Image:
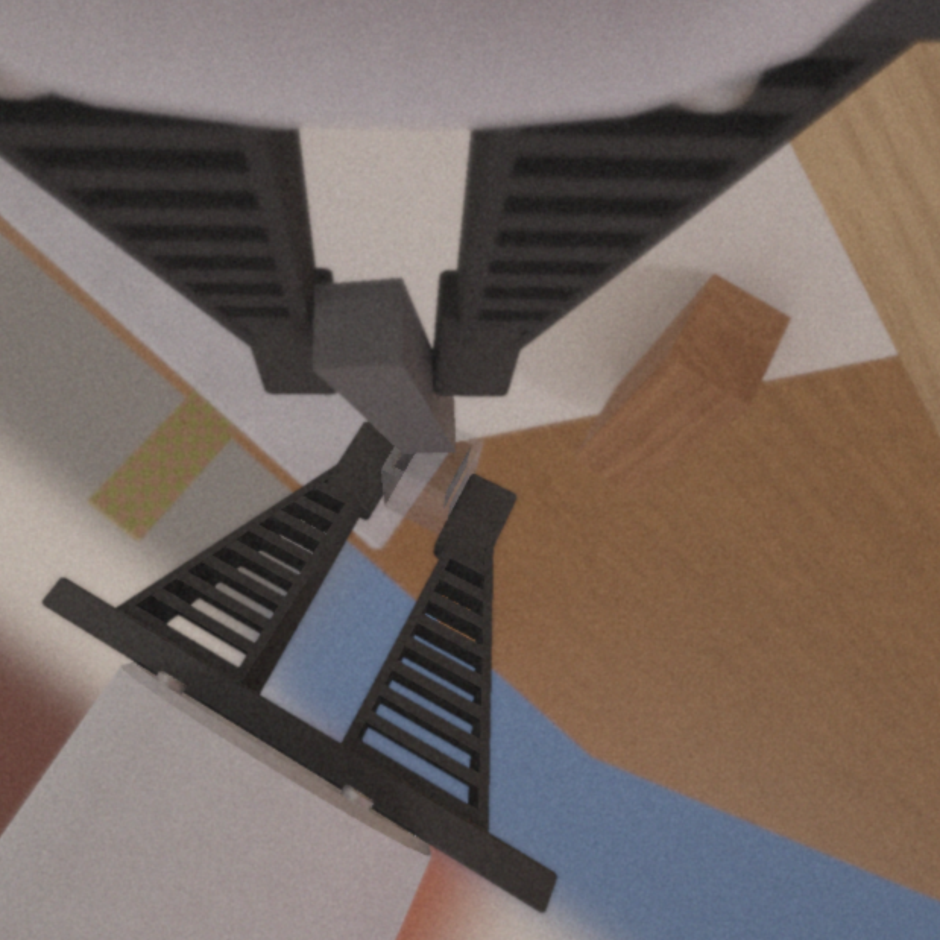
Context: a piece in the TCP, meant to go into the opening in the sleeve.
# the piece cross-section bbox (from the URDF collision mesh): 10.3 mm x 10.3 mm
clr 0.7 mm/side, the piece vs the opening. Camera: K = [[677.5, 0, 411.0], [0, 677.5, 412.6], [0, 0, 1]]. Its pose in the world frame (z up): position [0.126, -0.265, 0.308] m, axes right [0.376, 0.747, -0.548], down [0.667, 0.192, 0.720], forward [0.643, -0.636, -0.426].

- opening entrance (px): [433, 454]
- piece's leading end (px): [428, 426]
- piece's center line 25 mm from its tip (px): [406, 394]
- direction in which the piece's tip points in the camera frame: [0.17, 0.22, 0.96]
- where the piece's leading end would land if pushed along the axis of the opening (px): [427, 444]
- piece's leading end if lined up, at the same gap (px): [434, 437]

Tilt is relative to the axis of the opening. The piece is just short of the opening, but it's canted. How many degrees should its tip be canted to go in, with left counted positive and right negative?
+9°

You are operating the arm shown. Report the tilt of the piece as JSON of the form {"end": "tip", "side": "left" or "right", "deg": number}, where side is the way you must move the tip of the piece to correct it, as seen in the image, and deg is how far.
{"end": "tip", "side": "left", "deg": 9}

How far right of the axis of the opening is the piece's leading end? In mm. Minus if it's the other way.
-1.3

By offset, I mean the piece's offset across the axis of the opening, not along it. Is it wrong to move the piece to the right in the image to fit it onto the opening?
No

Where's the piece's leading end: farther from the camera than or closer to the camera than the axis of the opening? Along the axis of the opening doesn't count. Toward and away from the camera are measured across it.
farther

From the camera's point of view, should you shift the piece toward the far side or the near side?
The near side

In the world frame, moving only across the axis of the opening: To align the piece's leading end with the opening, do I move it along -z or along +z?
+z

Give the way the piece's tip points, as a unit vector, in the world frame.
[0.83, -0.44, -0.34]

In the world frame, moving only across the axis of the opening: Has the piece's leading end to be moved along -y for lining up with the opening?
no

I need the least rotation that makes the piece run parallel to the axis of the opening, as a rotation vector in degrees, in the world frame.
[-8, -15, -1]

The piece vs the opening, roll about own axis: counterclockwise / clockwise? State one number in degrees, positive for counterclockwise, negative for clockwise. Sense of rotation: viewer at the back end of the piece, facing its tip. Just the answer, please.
27

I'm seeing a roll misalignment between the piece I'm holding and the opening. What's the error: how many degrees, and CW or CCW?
27° CCW

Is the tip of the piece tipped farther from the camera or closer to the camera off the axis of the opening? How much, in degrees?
14° farther
